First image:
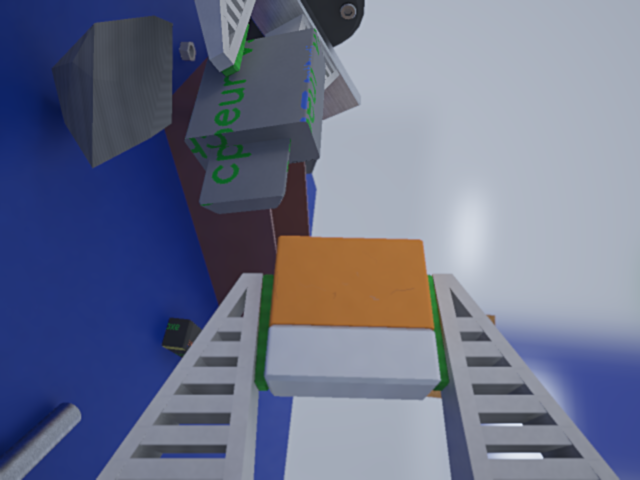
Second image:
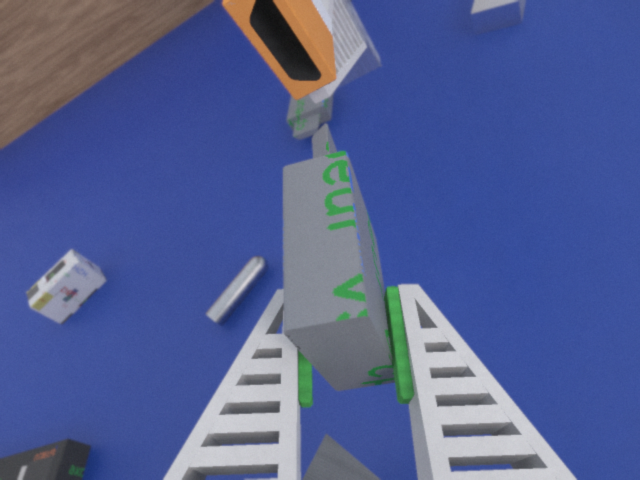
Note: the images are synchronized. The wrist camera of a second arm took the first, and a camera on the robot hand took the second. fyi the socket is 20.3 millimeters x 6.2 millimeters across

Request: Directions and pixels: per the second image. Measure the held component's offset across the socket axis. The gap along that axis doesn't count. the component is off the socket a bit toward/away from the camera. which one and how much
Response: away, 18.7 mm

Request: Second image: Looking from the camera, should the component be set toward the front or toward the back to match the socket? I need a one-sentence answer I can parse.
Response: It should be set toward the front.

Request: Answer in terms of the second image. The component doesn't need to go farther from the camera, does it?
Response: No, it doesn't.

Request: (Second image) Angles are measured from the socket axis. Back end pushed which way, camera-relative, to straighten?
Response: Away from the camera.

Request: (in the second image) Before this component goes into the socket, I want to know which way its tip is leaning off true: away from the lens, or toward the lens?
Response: Away from the lens

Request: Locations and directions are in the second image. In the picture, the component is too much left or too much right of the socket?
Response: Too much right

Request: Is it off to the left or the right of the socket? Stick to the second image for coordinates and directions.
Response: right

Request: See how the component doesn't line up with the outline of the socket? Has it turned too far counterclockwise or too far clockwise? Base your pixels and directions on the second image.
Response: clockwise

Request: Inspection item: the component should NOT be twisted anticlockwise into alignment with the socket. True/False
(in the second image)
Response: False

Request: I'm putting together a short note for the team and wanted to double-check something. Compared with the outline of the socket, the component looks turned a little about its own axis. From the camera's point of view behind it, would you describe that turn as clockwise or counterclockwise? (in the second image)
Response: Clockwise
